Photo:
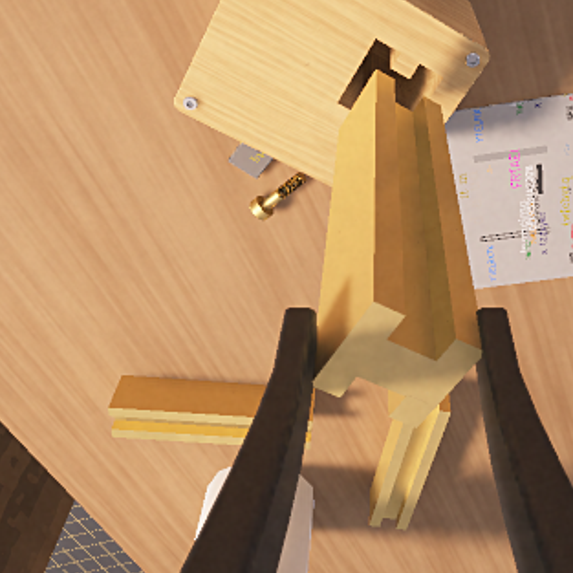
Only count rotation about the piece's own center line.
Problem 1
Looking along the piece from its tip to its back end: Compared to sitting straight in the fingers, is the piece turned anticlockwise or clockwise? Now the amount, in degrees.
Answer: 31° anticlockwise
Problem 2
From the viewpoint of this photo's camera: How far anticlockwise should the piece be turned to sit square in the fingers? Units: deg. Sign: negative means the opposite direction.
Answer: 31
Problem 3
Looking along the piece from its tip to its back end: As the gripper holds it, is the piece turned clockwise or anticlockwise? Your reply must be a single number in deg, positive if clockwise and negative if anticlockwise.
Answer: -31
